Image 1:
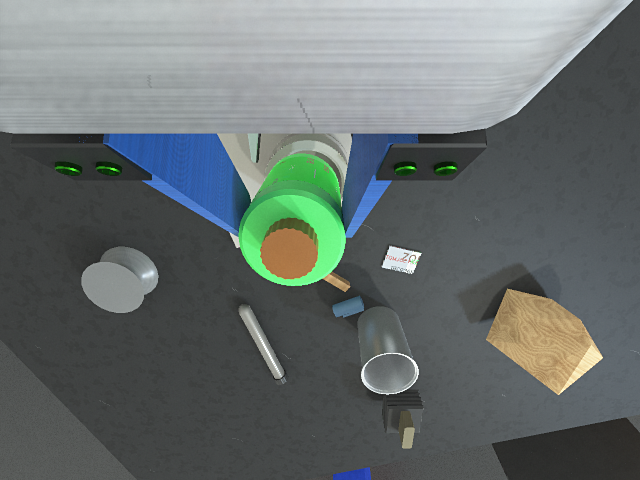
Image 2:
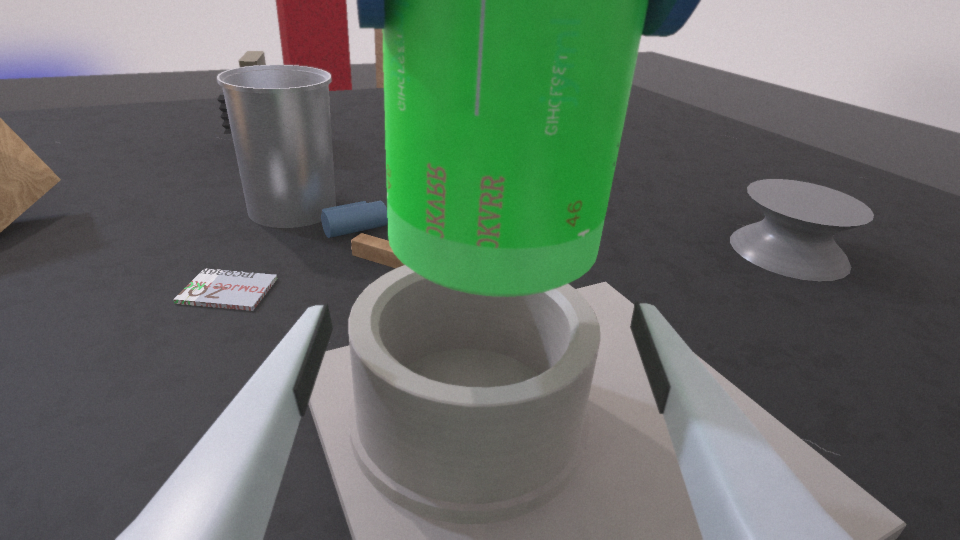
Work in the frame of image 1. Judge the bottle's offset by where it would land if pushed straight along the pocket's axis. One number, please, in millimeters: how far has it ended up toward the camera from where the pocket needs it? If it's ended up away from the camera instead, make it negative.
+4.0 mm

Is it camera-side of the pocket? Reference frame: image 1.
Yes.

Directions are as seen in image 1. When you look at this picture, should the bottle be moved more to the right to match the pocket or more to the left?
right
